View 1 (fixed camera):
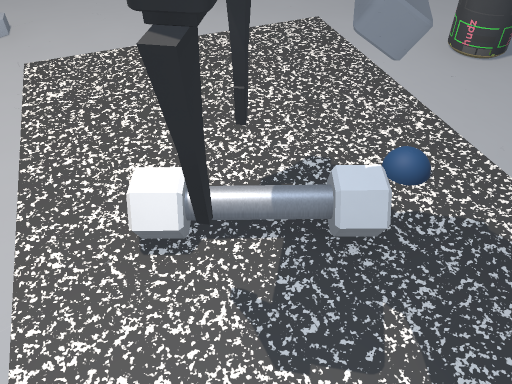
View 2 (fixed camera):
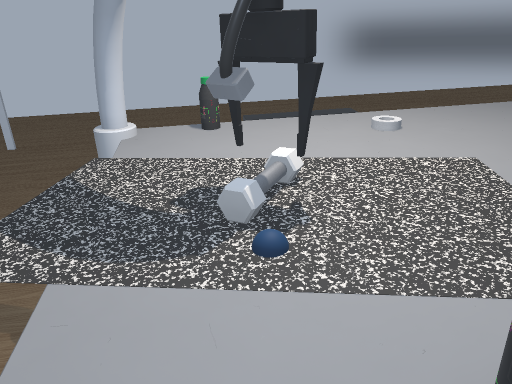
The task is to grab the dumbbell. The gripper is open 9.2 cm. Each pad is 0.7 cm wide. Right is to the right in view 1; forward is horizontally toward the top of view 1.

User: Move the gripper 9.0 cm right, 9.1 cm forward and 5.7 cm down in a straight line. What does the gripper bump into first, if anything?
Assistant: The dumbbell
